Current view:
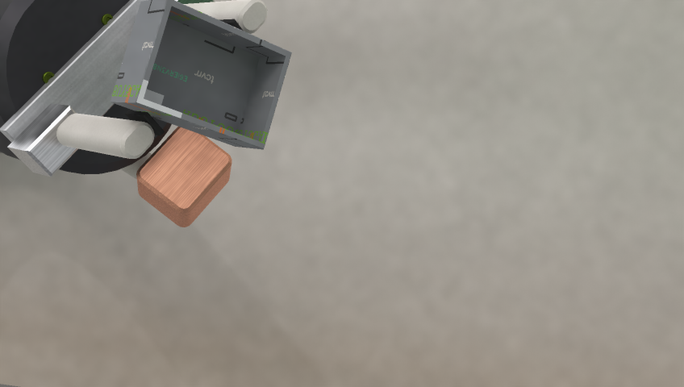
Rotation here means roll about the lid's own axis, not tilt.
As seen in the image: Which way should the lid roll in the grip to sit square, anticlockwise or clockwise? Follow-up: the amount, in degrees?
Clockwise, 27.4°
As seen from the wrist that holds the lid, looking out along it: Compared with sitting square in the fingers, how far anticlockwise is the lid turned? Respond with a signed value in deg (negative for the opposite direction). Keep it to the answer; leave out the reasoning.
-27.4
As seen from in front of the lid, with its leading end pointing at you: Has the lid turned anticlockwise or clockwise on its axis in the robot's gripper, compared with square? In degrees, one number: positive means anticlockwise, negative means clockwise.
+27.4
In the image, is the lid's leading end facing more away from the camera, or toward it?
Toward
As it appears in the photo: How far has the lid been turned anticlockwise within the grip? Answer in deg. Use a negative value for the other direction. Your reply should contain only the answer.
+27.4
